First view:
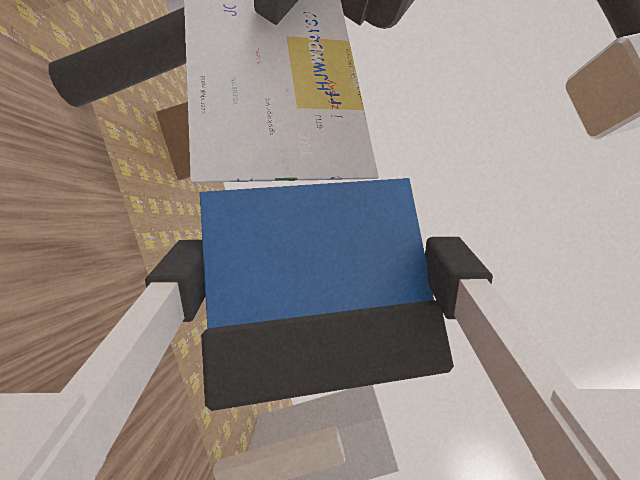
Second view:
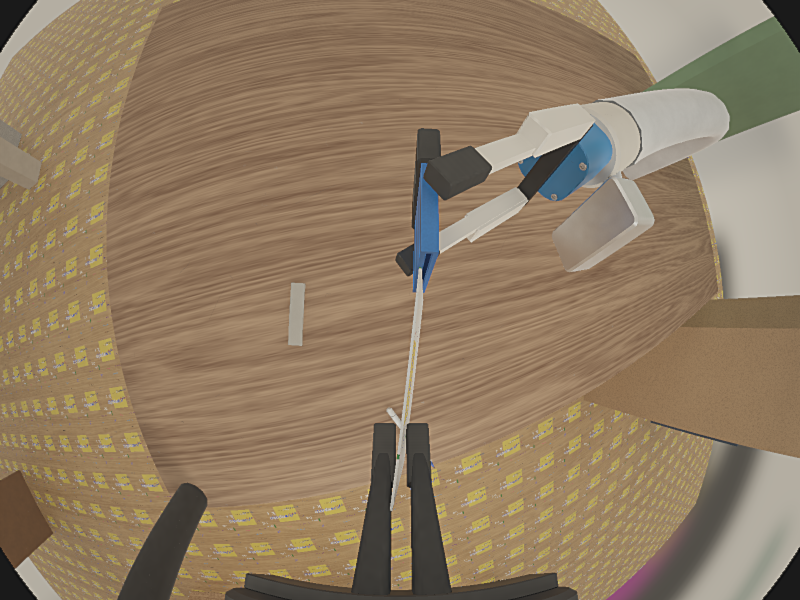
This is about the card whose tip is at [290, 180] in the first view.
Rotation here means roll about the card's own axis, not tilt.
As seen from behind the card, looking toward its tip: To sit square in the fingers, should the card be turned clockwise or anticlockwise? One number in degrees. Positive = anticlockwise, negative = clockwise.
-5

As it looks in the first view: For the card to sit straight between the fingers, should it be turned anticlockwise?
Yes
